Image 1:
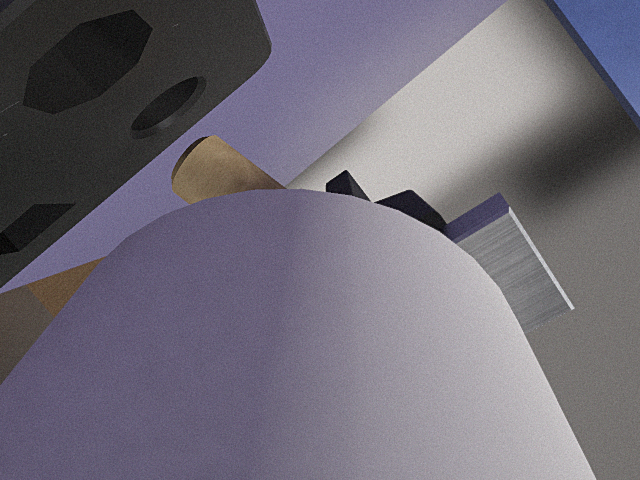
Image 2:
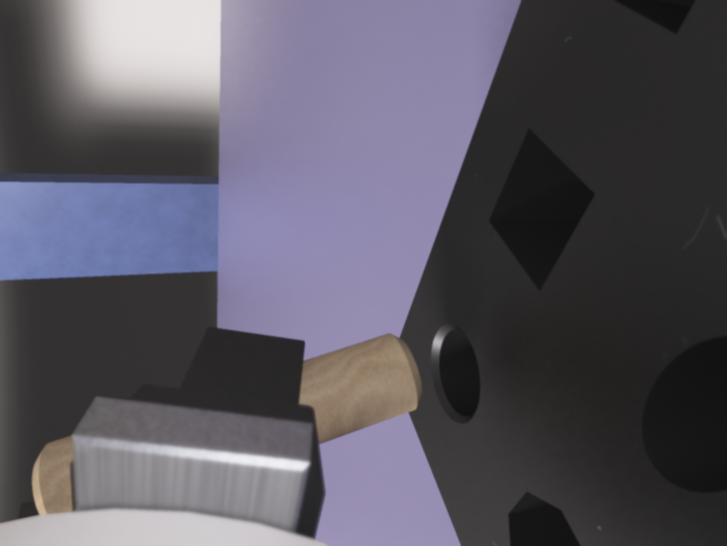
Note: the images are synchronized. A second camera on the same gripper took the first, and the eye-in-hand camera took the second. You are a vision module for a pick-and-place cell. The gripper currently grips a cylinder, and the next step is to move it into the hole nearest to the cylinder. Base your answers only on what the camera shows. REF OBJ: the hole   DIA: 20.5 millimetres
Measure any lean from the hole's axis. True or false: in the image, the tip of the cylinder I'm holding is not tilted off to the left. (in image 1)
False
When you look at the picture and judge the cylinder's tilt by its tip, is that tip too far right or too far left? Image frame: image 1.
The tip is too far left.
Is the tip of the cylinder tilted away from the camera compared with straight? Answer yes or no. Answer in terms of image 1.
yes
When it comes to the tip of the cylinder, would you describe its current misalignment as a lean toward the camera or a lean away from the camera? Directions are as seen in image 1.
Away
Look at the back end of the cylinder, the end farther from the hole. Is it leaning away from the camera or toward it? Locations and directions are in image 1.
Toward it
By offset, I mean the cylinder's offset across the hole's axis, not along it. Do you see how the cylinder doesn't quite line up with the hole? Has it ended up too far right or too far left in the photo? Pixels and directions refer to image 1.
It's ended up too far left.
